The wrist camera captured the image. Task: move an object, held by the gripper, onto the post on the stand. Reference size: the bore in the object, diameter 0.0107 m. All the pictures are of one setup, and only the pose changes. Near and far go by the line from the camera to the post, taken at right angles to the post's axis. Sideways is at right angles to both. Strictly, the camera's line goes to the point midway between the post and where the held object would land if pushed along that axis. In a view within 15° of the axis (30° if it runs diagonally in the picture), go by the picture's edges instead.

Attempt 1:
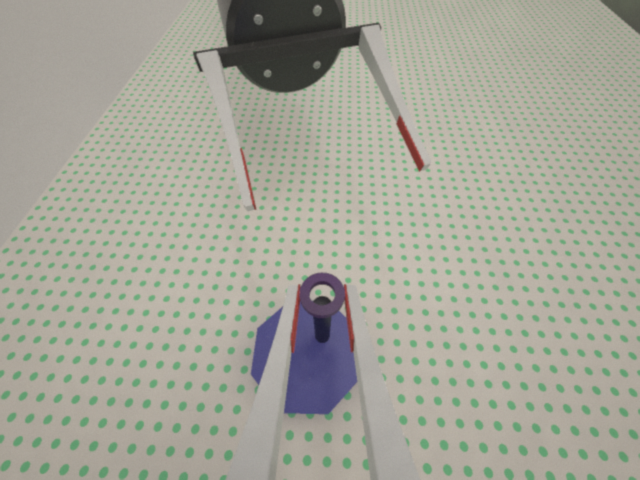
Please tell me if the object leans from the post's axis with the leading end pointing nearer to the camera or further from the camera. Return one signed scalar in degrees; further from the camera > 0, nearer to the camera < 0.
0
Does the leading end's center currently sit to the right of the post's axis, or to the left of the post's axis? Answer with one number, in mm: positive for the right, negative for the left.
0.0
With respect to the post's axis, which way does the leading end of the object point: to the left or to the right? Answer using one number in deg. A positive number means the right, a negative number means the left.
0
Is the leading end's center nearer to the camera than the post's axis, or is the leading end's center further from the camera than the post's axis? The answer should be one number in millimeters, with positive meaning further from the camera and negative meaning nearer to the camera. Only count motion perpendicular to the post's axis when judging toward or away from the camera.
0.0

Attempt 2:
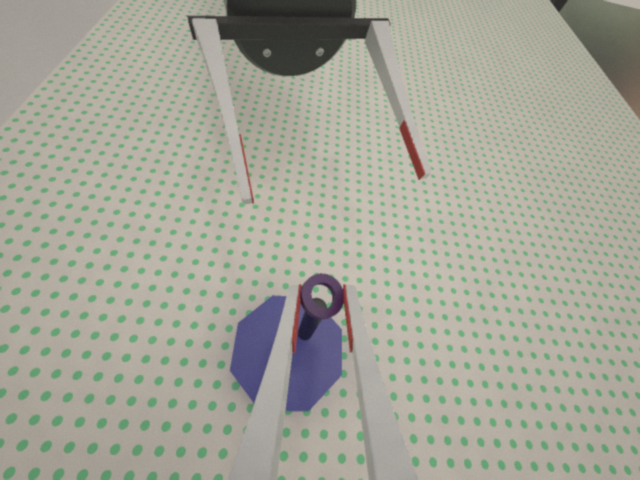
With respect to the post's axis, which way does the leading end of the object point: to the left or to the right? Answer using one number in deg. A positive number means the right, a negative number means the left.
-13
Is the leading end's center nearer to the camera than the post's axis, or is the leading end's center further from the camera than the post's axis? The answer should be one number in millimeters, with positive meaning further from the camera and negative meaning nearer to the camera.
1.7

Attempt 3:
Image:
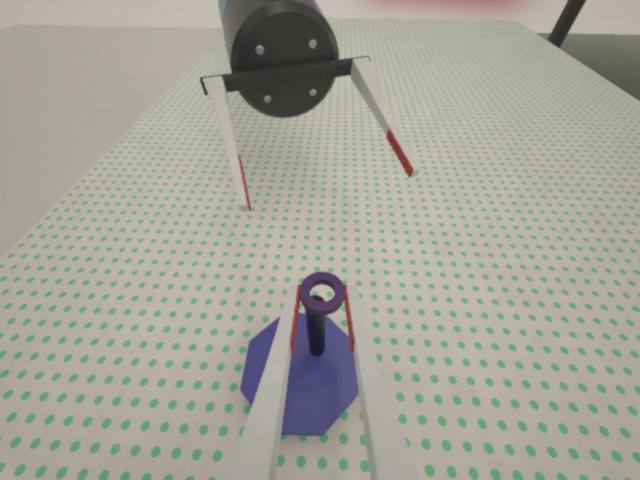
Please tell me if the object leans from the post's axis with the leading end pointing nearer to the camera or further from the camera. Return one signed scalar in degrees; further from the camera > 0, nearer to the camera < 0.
-1
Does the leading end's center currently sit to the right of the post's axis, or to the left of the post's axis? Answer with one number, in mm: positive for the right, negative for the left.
3.2
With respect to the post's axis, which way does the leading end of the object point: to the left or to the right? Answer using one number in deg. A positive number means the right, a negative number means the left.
-2
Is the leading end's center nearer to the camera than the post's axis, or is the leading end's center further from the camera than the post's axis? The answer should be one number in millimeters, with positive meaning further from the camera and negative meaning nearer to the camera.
-0.4

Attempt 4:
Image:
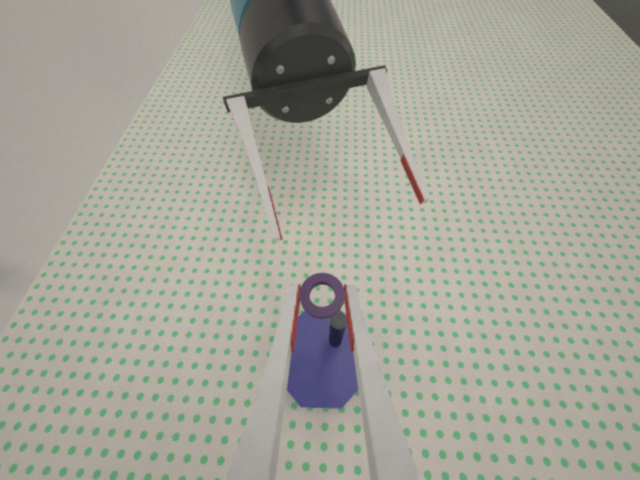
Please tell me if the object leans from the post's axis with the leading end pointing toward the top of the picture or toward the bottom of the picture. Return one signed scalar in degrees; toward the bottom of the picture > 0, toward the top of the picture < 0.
-2
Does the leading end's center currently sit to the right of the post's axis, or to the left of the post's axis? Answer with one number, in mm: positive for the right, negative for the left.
-8.7
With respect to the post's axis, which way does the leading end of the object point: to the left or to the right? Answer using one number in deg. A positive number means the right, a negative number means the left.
1
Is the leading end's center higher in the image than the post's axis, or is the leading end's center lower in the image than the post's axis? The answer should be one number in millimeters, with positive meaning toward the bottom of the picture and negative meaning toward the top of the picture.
0.6

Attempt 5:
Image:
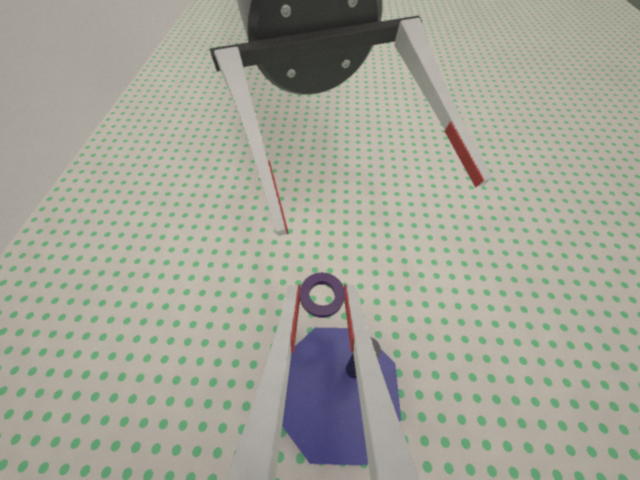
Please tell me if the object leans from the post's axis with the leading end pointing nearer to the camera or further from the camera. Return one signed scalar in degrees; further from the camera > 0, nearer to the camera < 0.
-1
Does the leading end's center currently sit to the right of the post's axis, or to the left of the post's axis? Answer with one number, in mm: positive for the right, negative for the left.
-23.2
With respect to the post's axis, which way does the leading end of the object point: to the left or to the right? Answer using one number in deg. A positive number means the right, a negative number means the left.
-4
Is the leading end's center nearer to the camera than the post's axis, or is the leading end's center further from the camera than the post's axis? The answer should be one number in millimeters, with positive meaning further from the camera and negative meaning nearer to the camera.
15.7
